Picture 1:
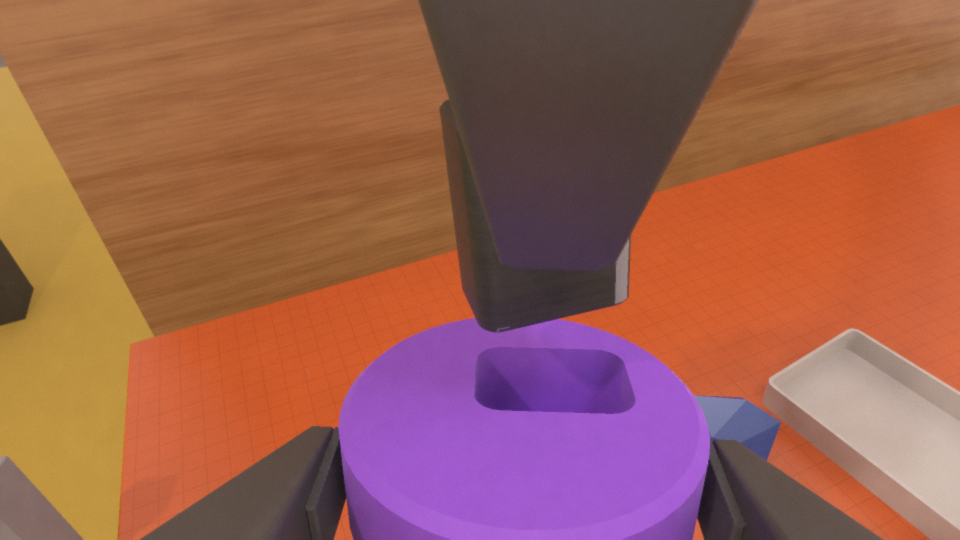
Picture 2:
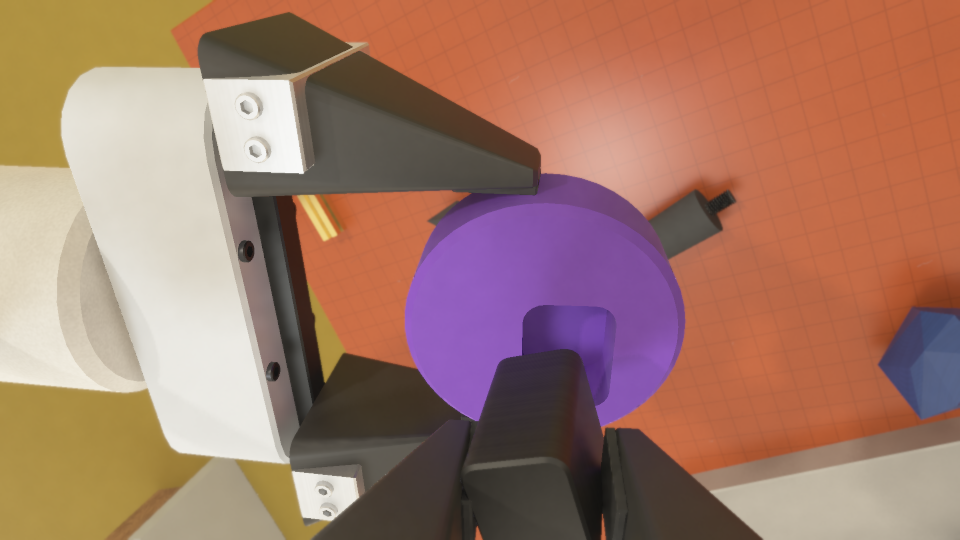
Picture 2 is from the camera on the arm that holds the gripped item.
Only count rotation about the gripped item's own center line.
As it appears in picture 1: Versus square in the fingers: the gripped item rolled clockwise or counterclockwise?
Counterclockwise
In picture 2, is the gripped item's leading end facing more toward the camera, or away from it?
Away
